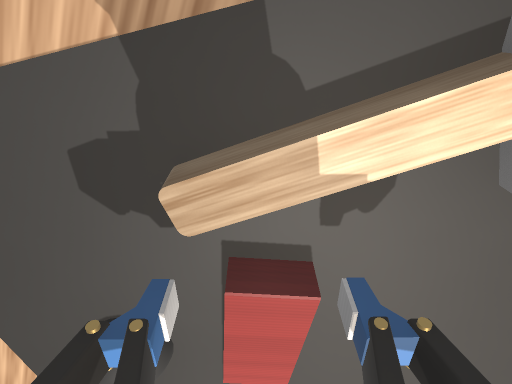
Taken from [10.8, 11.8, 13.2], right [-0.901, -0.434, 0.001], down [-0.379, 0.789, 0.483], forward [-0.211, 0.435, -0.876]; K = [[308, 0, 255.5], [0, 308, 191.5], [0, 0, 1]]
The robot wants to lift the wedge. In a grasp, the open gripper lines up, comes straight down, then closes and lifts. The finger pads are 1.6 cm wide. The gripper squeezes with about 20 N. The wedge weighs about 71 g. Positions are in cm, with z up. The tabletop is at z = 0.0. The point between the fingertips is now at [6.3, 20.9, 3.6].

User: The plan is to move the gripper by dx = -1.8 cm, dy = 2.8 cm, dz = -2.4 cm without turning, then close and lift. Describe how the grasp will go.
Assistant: It's held firmly, and lifts cleanly.
